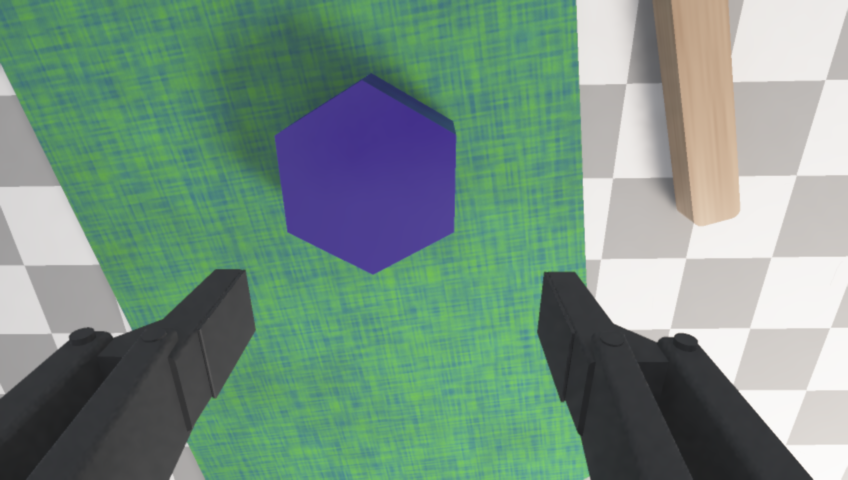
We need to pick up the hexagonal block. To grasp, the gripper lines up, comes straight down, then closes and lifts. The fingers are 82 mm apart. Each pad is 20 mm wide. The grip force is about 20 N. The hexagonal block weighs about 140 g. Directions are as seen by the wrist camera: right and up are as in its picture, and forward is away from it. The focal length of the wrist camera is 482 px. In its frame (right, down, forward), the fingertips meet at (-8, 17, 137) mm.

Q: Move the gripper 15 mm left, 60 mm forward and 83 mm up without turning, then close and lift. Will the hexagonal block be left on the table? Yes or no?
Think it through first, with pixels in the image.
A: Open fingertips: (266, 78) and (467, 79)
Their height above the table: 23 mm
Way in: clear.
The fingers overlap it by 9 mm from their tips.
They meet a corner or a slope.
That's too steep for friction to hold.
Answer: Yes
